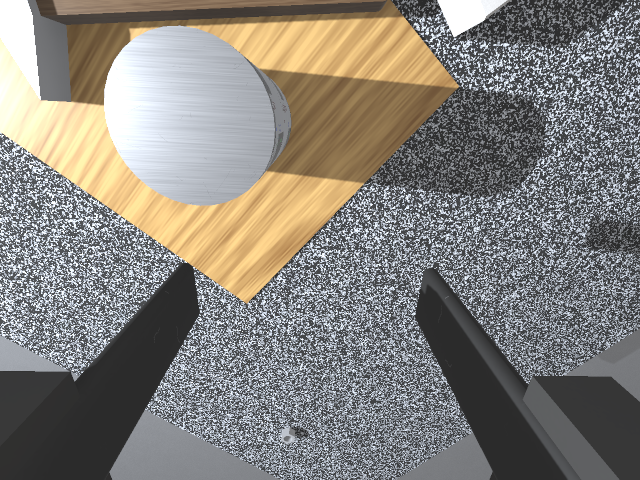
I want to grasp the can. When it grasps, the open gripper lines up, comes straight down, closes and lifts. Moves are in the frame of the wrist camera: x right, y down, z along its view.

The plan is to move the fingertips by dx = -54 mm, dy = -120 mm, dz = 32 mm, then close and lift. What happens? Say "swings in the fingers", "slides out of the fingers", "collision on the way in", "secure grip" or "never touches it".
slides out of the fingers

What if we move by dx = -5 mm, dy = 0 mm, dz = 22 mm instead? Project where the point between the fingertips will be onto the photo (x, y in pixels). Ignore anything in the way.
(299, 284)

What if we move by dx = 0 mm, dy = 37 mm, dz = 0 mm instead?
(309, 389)

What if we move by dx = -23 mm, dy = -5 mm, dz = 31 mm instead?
(264, 271)

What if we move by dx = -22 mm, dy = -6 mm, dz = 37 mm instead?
(267, 268)
